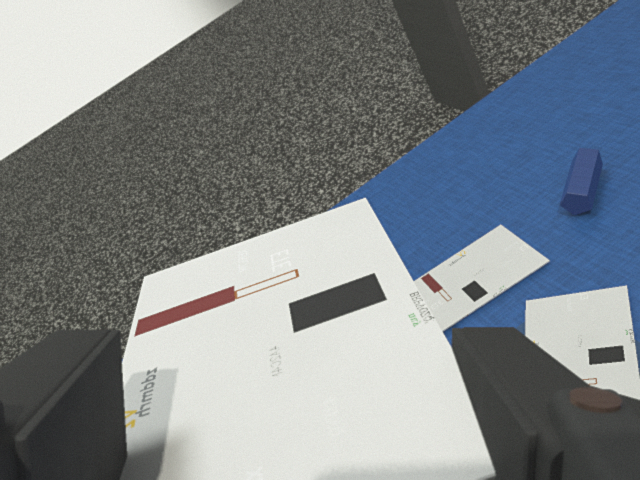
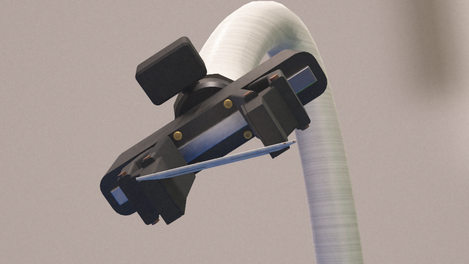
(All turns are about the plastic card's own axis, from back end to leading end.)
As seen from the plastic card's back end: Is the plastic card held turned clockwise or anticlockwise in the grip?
anticlockwise

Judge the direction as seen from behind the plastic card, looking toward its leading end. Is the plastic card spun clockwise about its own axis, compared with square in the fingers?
no
